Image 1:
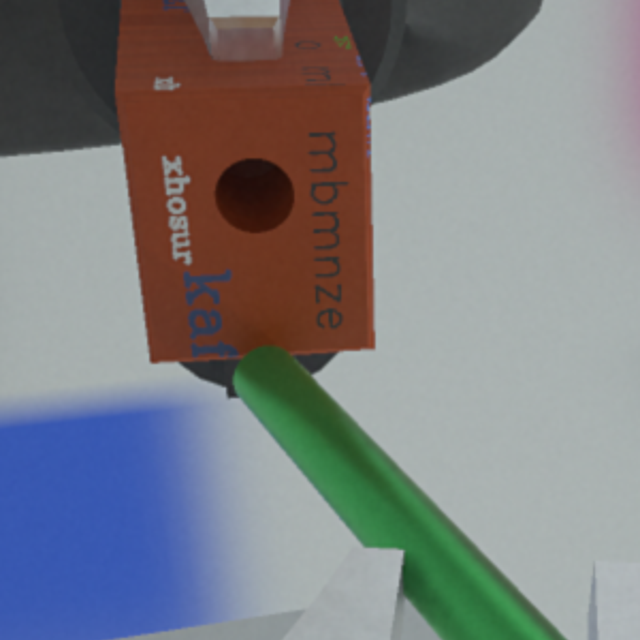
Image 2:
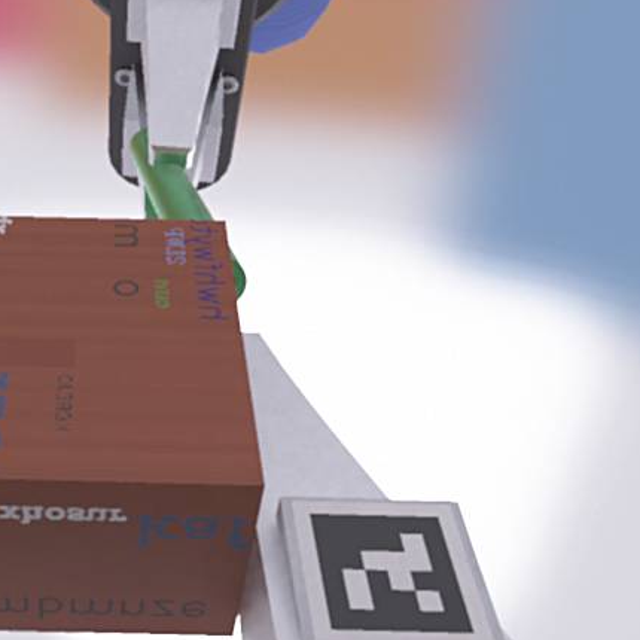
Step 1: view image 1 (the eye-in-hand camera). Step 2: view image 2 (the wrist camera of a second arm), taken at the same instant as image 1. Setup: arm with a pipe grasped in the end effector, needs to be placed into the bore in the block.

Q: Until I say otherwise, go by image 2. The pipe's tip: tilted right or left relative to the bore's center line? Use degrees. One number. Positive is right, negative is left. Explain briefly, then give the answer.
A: Tip at (219, 283)
50 mm back along its center line: (164, 177)
If it were straight, that would be at (196, 105)
The difference has a component of 33.3 px left
At about 5.57 px/mm, that's 33.3 / 5.57 = 6.0 mm
Its rear end leans asin(6.0 / 50) = 7° that way, so its tip points right
Answer: +7
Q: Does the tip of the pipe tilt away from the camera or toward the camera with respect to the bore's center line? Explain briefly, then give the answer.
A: Tip at (219, 283)
50 mm back along its center line: (164, 177)
If it were straight, that would be at (196, 105)
The difference has a component of 64.5 px away from the camera
At about 4.85 px/mm, that's 64.5 / 4.85 = 13.3 mm
Its rear end leans asin(13.3 / 50) = 15° that way, so its tip points toward the camera
Answer: Toward
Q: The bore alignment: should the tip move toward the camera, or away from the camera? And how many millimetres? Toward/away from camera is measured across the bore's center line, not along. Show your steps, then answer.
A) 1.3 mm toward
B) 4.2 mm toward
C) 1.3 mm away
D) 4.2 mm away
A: Image 2: tip at (219, 283), bore at (66, 293)
Image 1: tip at (266, 377), bore at (254, 196)
Let g be the gap along the axis, d the offset away from image 2's camera, and s the offset to the right in image 2
s ≈ 20.8 mm
In image 2 it looks 2.7 mm out along the axis: 0.64 g - 0.76 d + 0.1 s = 2.7
In image 1 it looks -1.6 mm across the axis (right is positive): 0.99 d - 0.14 s = -1.6
Solving: g = 2.5 mm, d = 1.3 mm
Answer: A
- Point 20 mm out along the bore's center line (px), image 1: (266, 277)
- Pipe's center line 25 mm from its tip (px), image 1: (347, 467)
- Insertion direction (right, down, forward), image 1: [-0.20, -0.58, 0.79]
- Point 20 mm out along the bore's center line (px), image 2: (72, 209)
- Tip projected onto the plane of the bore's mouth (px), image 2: (221, 295)
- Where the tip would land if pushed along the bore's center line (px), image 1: (264, 366)
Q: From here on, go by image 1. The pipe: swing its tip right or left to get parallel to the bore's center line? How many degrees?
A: Right, 16°
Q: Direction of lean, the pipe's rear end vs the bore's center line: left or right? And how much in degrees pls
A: Right, 16°
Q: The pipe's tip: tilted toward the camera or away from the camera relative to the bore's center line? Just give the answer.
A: Away
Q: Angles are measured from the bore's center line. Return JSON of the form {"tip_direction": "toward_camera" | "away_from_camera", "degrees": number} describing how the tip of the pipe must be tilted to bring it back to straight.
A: {"tip_direction": "toward_camera", "degrees": 5}
